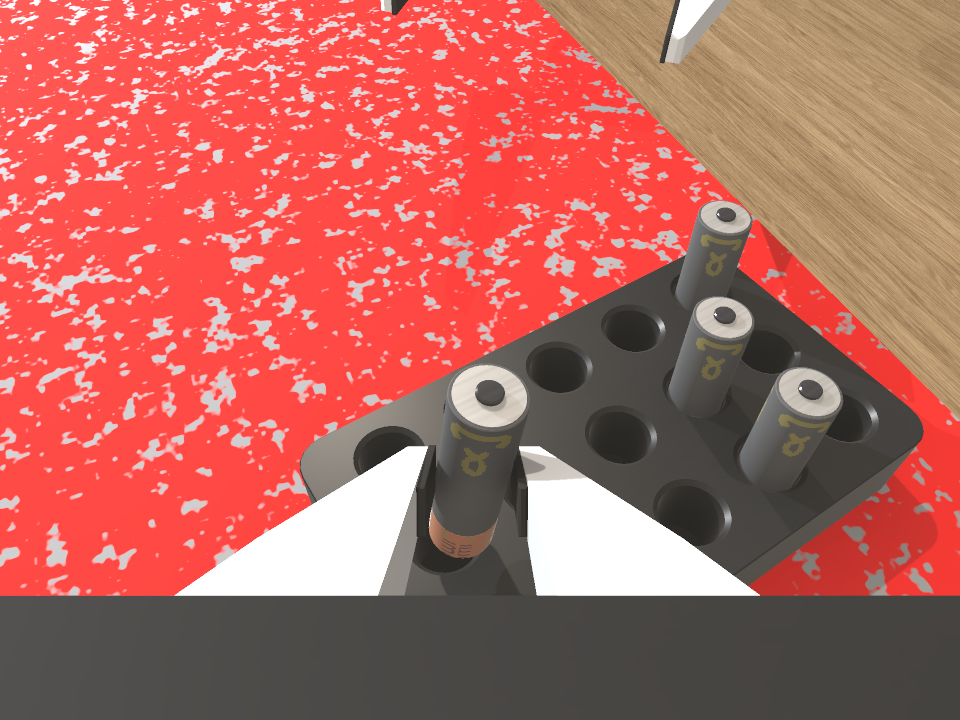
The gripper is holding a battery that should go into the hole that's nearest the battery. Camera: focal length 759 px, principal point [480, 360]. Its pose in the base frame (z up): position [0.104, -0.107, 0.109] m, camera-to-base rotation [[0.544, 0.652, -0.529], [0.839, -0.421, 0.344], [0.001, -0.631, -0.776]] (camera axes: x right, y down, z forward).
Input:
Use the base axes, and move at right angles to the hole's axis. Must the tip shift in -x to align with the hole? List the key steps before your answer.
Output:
Move right ≈ -3.8 mm, along [0.48, 0.88, 0.00]
Move away from the camera ≈ 1.7 mm, along [-0.88, 0.48, 0.00]
x: -3.8 × 0.48 + 1.7 × -0.88 = -3.3 mm
Answer: Yes
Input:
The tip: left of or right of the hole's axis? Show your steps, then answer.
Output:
Tip at [461, 528], hole at [444, 537]
Gap along the axis ≈ 7.5 mm
Pushed straight in, it lands at [461, 543]
Its miss has a component of 16.8 px right
Scale that way ≈ 4.39 px/mm
Offset = 16.8 / 4.39 = 3.8 mm
Answer: Right
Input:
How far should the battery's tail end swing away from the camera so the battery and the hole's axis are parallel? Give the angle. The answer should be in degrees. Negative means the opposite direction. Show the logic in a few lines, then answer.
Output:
If it were straight, the battery would be seen about 27° from end-on
It's seen about 27° from end-on
Its tail end leans 27 - 27 = 0°
Answer: 0
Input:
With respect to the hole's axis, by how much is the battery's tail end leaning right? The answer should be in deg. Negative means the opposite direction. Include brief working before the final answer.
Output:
Tip at [461, 528]
50 mm back along its center line: [489, 395]
If it were straight, that would be at [455, 392]
The difference has a component of 33.5 px right
At about 5.92 px/mm, that's 33.5 / 5.92 = 5.7 mm
Its tail end leans asin(5.7 / 50) = 7° that way, so its tip points left
Answer: 7
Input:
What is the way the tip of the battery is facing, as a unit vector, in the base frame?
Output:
[-0.07, -0.09, -0.99]
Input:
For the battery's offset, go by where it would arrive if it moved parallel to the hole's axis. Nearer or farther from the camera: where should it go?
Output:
farther
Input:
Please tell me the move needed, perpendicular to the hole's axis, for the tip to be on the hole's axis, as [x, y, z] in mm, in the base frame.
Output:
[-3.3, -2.6, 0.0]
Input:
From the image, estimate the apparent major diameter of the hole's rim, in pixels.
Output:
69
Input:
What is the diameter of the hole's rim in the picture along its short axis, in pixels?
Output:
63
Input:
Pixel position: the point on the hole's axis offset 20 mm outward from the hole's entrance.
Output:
[441, 494]
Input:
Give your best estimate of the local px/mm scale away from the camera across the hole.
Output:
4.0
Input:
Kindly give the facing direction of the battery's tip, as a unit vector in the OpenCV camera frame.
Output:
[-0.11, 0.62, 0.77]
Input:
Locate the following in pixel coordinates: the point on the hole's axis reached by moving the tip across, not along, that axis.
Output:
[443, 522]
